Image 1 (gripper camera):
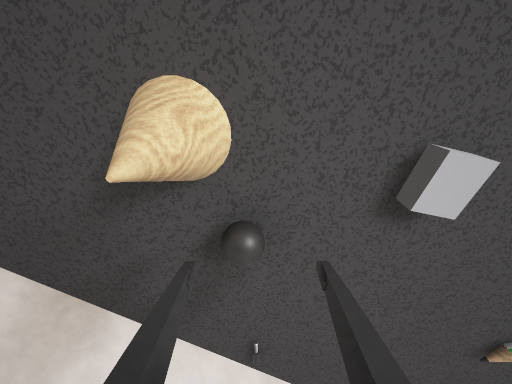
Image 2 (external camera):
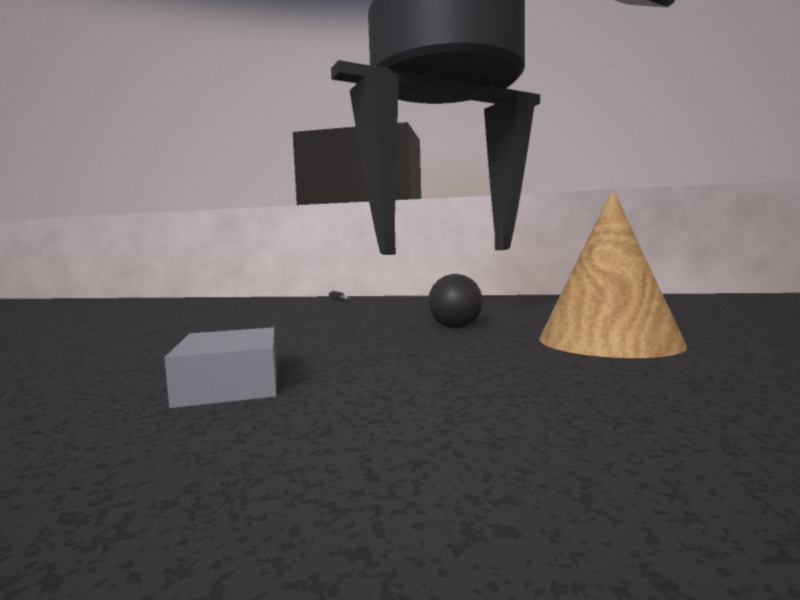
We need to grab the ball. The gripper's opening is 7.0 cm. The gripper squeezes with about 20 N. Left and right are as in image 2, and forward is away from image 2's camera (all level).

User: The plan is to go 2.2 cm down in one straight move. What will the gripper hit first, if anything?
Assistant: Nothing
